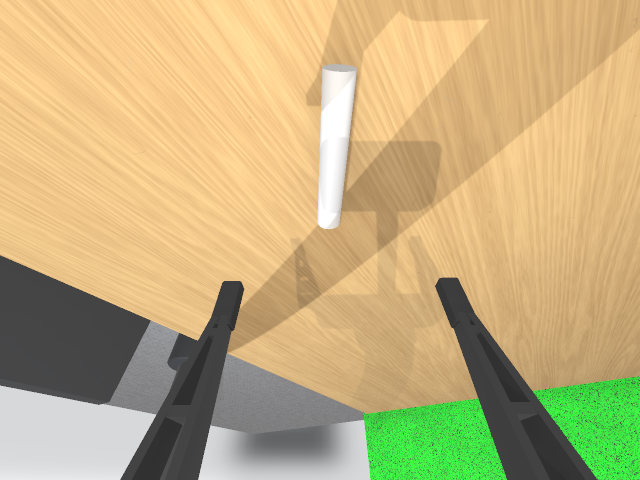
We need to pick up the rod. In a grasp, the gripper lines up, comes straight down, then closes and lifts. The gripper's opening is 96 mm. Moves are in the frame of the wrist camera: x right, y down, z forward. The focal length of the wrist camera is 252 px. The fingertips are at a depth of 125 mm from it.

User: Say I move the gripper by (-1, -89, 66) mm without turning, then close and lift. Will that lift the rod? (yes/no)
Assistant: yes
